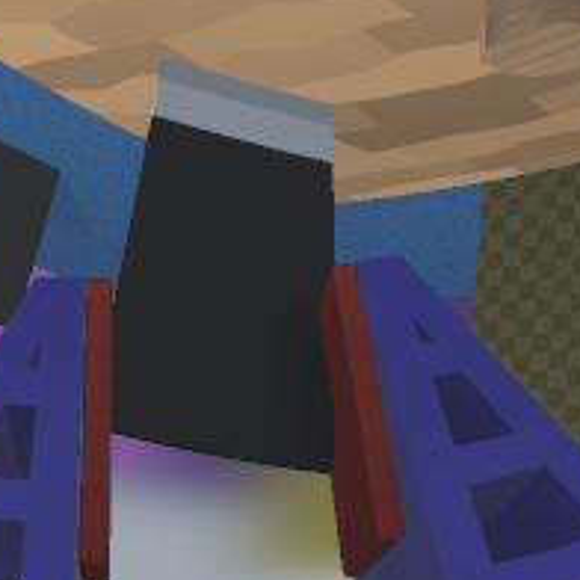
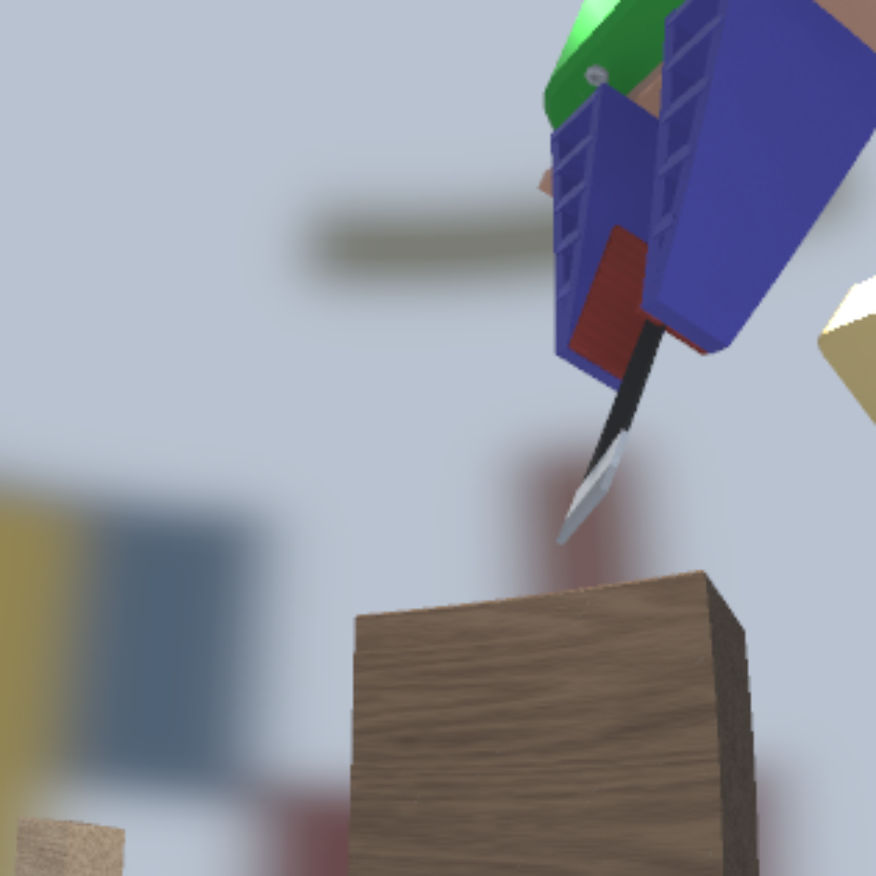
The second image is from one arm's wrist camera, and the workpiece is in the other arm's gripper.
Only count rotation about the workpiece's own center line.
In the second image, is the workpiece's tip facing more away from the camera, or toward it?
Toward
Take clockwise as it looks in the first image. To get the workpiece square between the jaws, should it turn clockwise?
No
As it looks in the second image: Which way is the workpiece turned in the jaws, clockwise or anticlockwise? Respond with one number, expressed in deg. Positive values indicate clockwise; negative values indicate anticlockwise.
-17.6
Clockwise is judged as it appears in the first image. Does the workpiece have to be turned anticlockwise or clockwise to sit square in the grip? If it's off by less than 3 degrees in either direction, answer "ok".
Anticlockwise
